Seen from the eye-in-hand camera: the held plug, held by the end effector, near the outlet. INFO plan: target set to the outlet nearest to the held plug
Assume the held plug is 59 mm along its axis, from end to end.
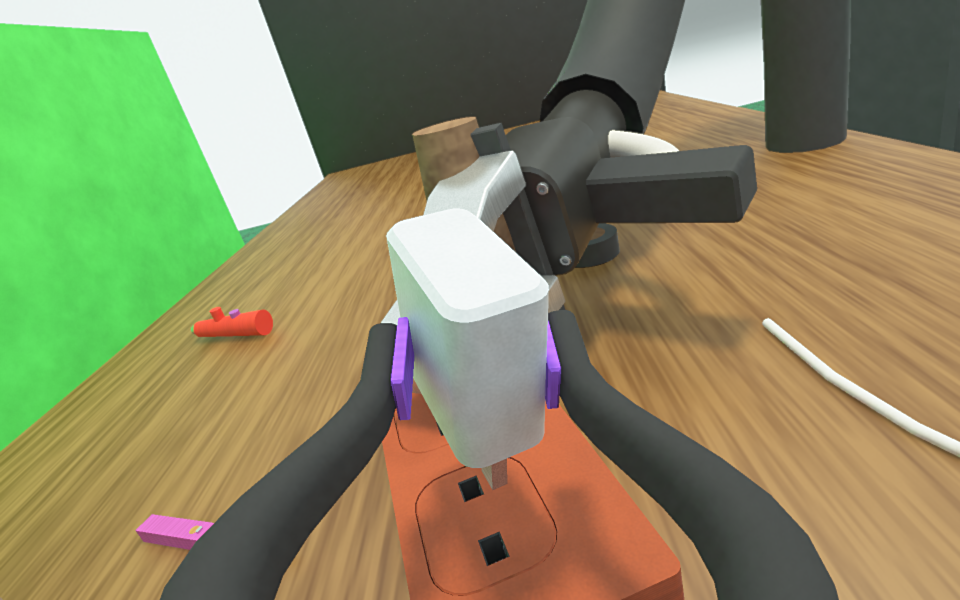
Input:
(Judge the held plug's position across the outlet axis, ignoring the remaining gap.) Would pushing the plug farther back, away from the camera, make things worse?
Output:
Yes
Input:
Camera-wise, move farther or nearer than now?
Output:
Nearer
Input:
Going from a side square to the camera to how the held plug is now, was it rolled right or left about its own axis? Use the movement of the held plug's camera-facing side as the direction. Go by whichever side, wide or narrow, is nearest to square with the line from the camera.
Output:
Right
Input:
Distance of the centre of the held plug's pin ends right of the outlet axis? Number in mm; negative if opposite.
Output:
4.2
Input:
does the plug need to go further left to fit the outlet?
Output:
yes
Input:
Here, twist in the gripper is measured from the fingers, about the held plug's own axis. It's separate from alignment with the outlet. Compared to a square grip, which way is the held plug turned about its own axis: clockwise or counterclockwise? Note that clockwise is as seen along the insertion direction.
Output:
Counterclockwise
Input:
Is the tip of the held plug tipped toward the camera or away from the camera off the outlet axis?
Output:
Away
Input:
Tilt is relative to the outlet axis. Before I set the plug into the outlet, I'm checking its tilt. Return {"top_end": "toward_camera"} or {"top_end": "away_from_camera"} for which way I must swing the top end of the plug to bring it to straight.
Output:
{"top_end": "away_from_camera"}
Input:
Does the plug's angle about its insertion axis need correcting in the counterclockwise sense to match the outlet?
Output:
No.
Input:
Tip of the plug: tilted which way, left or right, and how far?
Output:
8.1° to the left
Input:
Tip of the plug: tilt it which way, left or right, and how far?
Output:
8.1° to the right
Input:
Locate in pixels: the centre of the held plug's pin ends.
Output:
(475, 446)
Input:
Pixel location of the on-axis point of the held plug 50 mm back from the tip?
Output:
(462, 288)
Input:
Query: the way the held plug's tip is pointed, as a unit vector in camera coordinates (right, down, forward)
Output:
[0.05, 0.82, 0.58]
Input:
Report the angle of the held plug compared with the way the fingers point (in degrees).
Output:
90.0°
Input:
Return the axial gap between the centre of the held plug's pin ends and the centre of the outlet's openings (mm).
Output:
17.4 mm
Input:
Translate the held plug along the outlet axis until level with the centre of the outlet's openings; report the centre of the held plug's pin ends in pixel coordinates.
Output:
(490, 495)
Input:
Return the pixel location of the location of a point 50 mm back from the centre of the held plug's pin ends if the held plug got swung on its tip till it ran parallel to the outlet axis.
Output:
(421, 274)
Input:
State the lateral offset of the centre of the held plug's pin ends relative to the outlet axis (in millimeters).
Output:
7.3 mm
